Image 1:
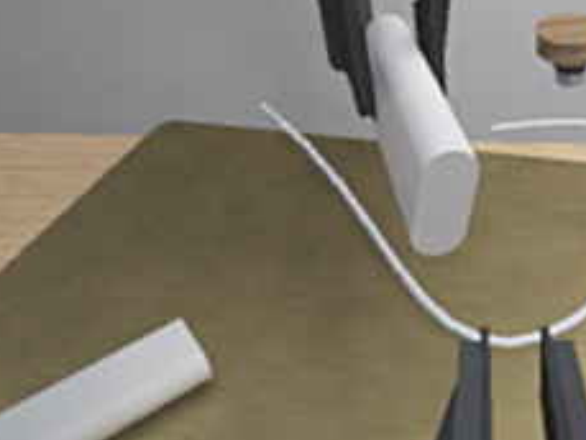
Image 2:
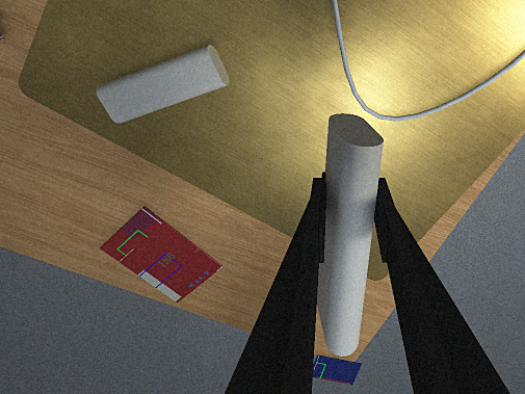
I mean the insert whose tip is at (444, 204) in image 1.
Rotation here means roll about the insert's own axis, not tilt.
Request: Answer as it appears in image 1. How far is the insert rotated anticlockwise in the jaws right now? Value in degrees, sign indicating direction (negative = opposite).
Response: -15

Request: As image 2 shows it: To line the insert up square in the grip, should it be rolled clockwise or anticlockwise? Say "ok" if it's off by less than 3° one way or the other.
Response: clockwise

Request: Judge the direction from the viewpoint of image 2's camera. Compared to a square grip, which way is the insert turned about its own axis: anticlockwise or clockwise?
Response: anticlockwise

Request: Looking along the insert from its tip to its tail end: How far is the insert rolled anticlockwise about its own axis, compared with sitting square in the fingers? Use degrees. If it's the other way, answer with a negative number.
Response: -15

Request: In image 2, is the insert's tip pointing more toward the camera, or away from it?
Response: away

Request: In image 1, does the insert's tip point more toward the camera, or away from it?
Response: toward
